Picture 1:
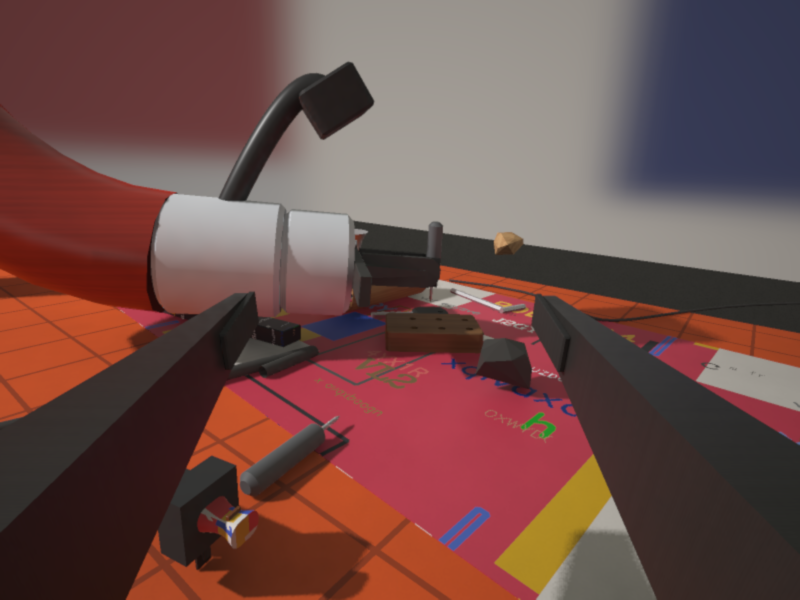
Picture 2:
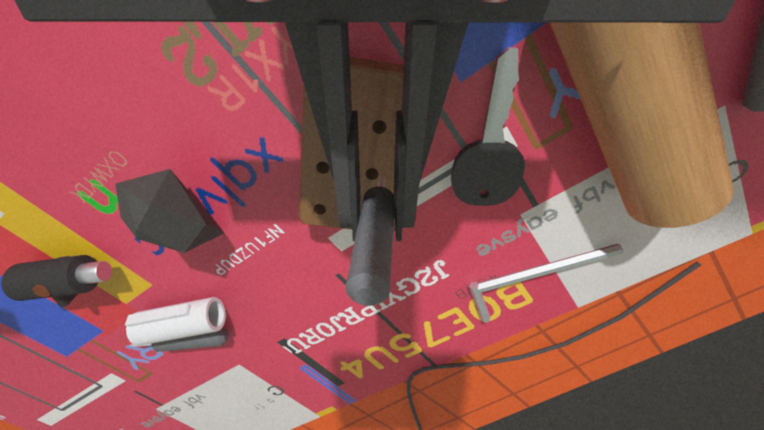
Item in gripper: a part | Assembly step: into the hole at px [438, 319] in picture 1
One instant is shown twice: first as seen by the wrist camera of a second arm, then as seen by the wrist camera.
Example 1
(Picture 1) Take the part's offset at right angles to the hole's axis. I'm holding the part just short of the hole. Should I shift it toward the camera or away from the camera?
I should shift it toward the camera.
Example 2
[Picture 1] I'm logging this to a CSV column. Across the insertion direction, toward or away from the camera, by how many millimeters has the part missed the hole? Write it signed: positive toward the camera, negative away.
-2
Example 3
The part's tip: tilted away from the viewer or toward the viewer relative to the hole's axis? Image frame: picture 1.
away
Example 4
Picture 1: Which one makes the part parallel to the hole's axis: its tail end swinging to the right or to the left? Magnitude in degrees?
left, 1 deg
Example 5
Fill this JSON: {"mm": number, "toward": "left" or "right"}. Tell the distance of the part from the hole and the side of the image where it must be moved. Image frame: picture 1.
{"mm": 6, "toward": "right"}
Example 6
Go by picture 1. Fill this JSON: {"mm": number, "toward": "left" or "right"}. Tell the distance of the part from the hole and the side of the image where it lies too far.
{"mm": 6, "toward": "left"}
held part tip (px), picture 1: [430, 302]
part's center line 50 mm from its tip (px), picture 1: [435, 226]
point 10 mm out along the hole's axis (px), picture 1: [439, 304]
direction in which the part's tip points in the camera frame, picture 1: [-0.05, 0.94, 0.33]
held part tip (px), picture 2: [382, 174]
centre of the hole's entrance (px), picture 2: [372, 174]
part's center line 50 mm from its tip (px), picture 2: [368, 287]
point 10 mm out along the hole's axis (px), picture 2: [371, 188]
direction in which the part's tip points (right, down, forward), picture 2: [0.07, -0.55, 0.83]
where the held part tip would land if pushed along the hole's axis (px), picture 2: [382, 159]
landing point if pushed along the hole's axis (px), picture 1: [429, 317]
